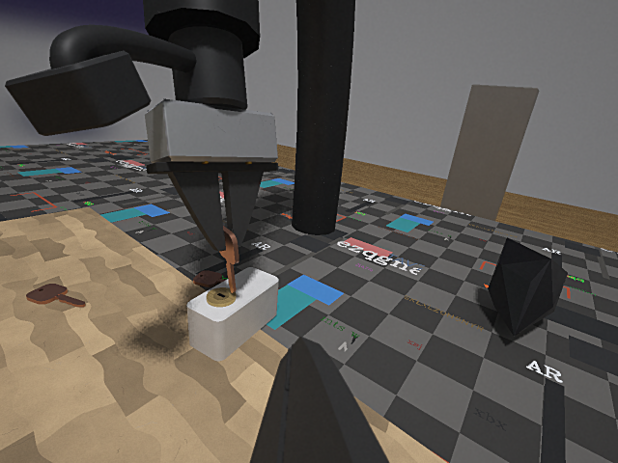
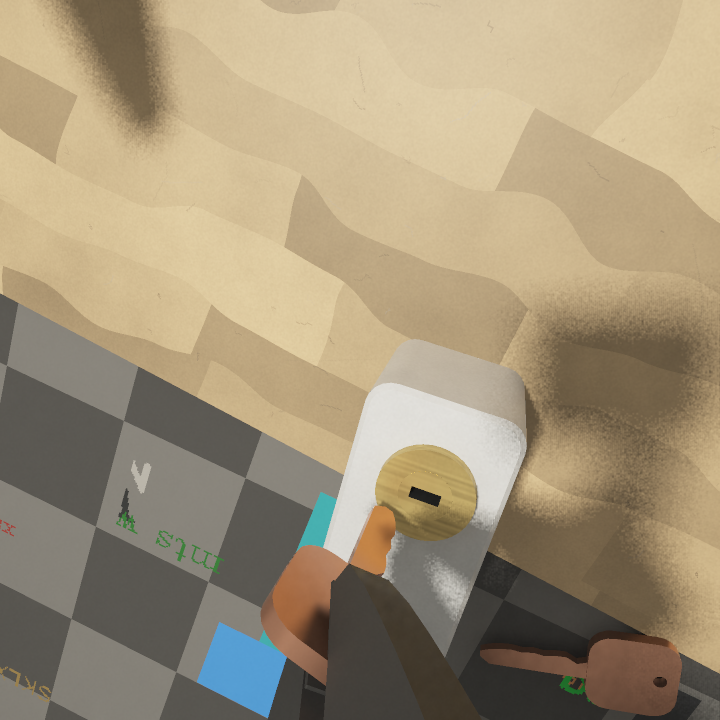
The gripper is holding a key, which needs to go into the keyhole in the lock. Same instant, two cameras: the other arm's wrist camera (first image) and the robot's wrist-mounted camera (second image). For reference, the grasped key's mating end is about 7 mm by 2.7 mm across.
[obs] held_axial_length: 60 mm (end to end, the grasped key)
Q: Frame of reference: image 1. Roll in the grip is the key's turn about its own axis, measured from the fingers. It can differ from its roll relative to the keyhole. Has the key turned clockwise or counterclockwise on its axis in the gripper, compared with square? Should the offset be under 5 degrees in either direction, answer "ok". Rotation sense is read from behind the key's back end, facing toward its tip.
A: ok
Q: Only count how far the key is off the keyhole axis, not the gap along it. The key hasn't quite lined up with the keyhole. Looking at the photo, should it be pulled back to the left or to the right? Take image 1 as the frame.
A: It should be pulled back to the left.
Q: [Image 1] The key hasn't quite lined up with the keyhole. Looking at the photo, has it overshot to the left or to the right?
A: It has overshot to the right.
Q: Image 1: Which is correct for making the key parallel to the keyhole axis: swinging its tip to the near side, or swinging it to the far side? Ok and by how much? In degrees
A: 5 degrees to the near side
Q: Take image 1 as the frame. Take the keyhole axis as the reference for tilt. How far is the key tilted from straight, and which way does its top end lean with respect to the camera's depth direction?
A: 5 degrees, top end toward the camera
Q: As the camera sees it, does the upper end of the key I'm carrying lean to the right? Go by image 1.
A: No
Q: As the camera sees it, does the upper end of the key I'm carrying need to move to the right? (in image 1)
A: Yes
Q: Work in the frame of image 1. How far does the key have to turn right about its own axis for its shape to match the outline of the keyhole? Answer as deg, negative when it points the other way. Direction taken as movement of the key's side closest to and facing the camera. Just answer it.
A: 17
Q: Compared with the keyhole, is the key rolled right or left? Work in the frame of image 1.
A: Left
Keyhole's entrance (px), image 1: (221, 295)
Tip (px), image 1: (232, 292)
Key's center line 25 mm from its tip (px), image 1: (229, 267)
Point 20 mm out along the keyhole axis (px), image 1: (221, 274)
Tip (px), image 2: (385, 513)
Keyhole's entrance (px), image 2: (424, 496)
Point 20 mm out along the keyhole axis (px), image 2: (412, 543)
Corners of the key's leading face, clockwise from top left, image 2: (385, 506), (392, 511), (386, 520), (379, 514)
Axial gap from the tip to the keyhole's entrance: 3.3 mm
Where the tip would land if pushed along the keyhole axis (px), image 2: (388, 506)
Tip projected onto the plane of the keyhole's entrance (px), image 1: (232, 295)
